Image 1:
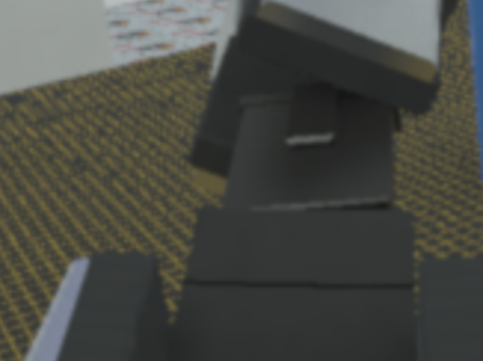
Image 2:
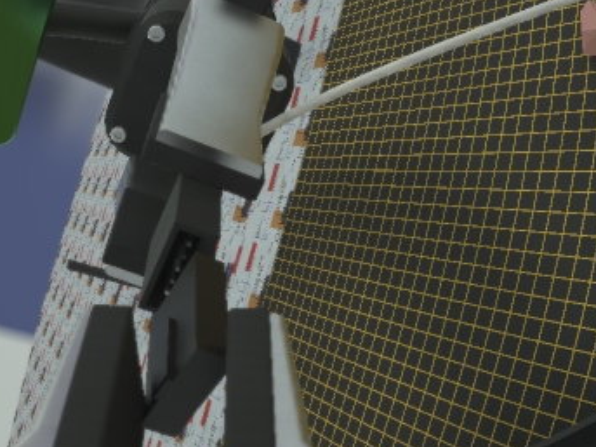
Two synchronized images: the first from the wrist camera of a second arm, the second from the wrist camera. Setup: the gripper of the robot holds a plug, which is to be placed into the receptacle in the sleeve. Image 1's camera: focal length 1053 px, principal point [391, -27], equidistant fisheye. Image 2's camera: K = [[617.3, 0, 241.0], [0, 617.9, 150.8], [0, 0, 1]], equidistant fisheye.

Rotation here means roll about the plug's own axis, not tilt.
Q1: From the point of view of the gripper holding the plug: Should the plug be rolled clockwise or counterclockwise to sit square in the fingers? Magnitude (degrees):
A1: counterclockwise, 29.1°

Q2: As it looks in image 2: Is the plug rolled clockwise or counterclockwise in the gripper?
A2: clockwise

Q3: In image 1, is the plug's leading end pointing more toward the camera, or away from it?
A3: toward
